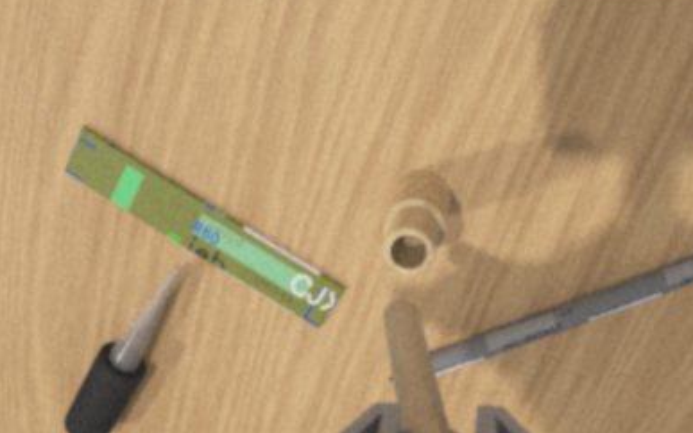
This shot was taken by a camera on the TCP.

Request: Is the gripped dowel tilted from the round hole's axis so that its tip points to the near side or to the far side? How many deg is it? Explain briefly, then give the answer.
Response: Tip at (400, 316)
30 mm back along its center line: (414, 380)
If it were straight, that would be at (384, 391)
The difference has a component of 15.0 px to the near side
At about 4.37 px/mm, that's 15.0 / 4.37 = 3.4 mm
Its rear end leans asin(3.4 / 30) = 7° that way, so its tip points to the far side
So: 7° to the far side
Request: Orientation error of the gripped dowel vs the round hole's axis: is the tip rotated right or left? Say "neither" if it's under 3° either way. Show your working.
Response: Tip at (400, 316)
30 mm back along its center line: (414, 380)
If it were straight, that would be at (384, 391)
The difference has a component of 26.7 px right
At about 5.3 px/mm, that's 26.7 / 5.3 = 5.0 mm
Its rear end leans asin(5.0 / 30) = 10° that way, so its tip points left
So: left
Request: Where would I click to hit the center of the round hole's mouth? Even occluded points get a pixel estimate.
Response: (408, 252)
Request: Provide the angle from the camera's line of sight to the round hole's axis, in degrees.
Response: 24
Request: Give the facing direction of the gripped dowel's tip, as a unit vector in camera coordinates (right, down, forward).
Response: [-0.12, -0.37, 0.92]
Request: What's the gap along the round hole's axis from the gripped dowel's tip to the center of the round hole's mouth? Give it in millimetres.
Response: 31.9 mm
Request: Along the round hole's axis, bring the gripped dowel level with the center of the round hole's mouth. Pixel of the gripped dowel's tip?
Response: (413, 258)
